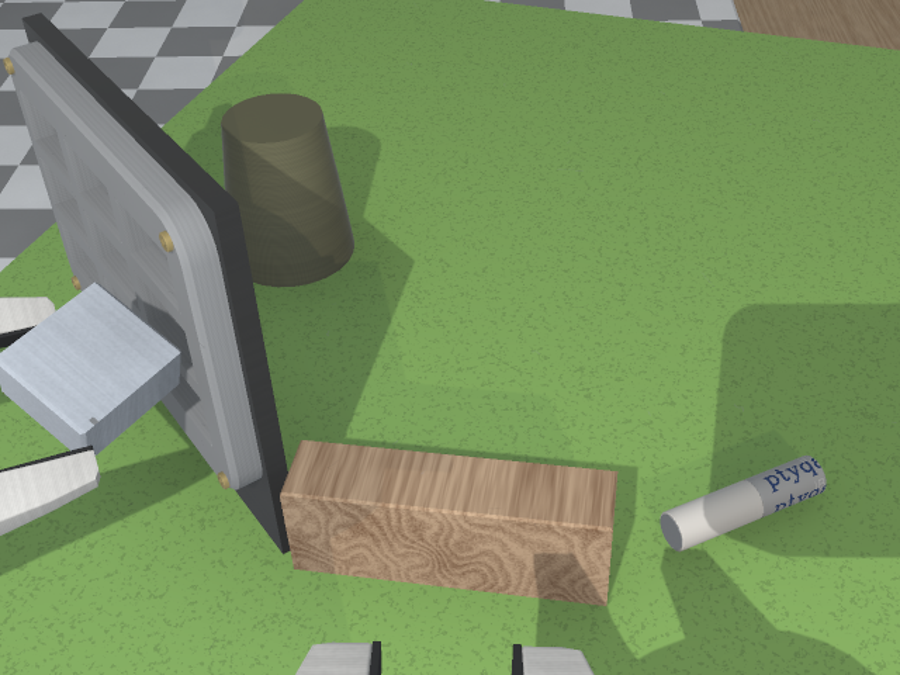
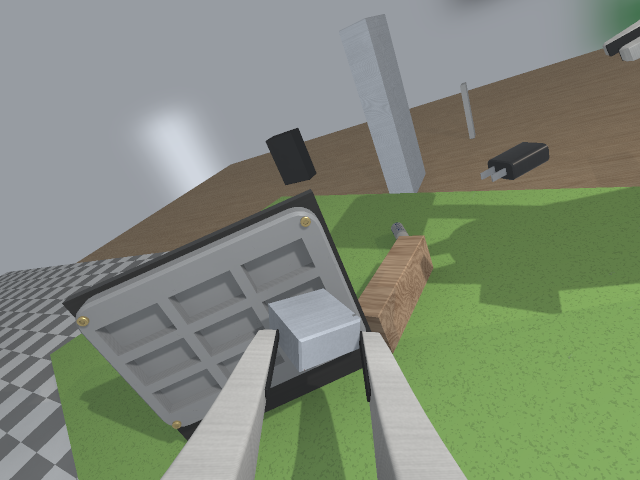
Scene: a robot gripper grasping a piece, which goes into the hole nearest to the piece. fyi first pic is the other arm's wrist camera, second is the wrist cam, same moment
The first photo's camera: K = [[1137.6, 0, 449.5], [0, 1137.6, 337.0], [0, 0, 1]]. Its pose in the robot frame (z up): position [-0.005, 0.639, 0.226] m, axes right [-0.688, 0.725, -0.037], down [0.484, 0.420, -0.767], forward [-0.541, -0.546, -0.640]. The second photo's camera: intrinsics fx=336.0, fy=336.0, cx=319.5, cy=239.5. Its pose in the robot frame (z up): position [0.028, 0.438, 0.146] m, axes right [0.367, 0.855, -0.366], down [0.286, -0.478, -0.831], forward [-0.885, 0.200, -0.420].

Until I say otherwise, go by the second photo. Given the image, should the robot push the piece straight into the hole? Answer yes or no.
No. Swing the piece's rear end 20° left, pivoting on its leading end. Twist it 23° counterclockwise, as seen from its rear end. Move the piece 1 mm right. Then push it straight in.

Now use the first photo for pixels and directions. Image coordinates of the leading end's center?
(140, 331)

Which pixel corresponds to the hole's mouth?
(165, 326)

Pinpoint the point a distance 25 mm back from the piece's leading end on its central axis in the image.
(55, 399)

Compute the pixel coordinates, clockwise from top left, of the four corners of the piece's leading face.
(100, 284), (180, 350), (179, 377), (101, 314)

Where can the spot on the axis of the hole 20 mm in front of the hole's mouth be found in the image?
(83, 360)

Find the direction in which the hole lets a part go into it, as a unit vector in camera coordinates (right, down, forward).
[0.82, -0.39, 0.42]

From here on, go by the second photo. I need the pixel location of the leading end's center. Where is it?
(296, 308)

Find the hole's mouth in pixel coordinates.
(297, 302)

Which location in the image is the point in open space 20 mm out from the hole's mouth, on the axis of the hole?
(303, 329)

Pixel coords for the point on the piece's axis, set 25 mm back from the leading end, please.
(325, 339)

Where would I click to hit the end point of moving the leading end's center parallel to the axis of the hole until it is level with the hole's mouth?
(295, 301)

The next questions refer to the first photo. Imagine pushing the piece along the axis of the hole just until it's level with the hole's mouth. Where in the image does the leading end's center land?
(163, 321)

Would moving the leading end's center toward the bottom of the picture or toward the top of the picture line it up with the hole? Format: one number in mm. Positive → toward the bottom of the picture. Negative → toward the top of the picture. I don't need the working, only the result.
1

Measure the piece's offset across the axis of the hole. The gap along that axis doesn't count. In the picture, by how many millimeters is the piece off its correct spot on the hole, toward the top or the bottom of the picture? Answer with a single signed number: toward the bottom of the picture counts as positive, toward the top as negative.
-1 mm

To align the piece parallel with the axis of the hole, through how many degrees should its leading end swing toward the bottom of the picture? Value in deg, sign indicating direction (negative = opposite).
15
